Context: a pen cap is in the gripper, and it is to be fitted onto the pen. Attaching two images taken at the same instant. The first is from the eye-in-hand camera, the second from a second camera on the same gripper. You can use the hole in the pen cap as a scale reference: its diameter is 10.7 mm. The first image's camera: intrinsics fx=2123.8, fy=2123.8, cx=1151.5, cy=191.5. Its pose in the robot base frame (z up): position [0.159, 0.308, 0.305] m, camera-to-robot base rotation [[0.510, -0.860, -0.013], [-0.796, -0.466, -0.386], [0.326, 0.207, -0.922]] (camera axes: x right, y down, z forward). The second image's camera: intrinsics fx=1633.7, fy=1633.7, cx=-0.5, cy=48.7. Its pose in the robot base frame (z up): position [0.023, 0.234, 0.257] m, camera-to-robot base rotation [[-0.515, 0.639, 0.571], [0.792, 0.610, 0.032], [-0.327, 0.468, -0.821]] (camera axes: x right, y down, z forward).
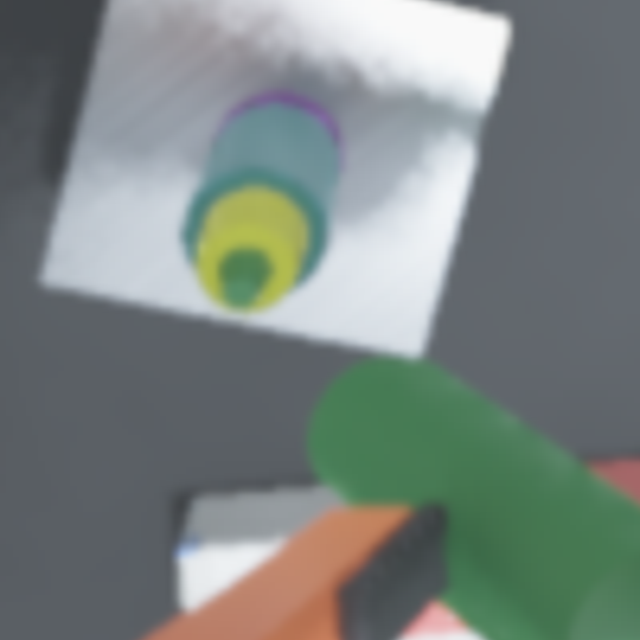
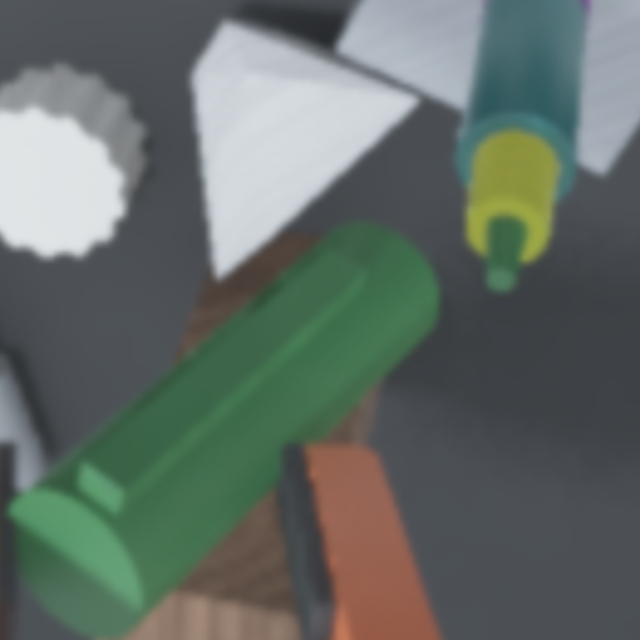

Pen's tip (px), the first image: (239, 295)
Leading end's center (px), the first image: (386, 428)
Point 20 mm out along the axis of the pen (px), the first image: (221, 359)
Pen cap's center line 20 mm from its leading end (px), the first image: (484, 503)
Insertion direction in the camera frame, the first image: [-0.33, -0.21, 0.92]
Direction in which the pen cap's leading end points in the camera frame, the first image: [-0.64, -0.20, 0.74]
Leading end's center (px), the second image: (378, 281)
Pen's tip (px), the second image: (500, 279)
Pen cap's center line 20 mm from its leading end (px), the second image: (268, 383)
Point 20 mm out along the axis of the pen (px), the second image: (484, 403)
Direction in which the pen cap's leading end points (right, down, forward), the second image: [0.64, -0.35, 0.68]
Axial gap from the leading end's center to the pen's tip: 16 mm
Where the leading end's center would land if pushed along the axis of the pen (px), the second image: (399, 193)
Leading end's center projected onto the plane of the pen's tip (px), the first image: (387, 373)

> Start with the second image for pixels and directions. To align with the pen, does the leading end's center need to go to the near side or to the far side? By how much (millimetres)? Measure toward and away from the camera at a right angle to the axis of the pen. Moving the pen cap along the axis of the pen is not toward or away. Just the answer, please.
8 mm to the far side

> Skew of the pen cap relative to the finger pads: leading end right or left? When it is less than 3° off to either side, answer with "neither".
Right

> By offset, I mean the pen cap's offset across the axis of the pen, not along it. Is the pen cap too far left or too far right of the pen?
left

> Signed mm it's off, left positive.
12 mm

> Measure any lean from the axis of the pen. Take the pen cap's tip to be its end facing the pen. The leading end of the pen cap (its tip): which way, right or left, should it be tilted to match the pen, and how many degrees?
Left, 20.7°

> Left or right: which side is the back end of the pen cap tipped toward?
Left

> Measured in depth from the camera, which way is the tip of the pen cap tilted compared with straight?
Away from the camera

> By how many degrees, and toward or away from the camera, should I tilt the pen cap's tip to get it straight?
2.1 degrees, toward the camera.

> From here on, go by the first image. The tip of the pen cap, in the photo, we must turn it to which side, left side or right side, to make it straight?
right

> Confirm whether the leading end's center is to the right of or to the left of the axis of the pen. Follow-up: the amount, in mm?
13 mm right

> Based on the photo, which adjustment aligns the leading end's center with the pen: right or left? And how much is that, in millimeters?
13 mm left
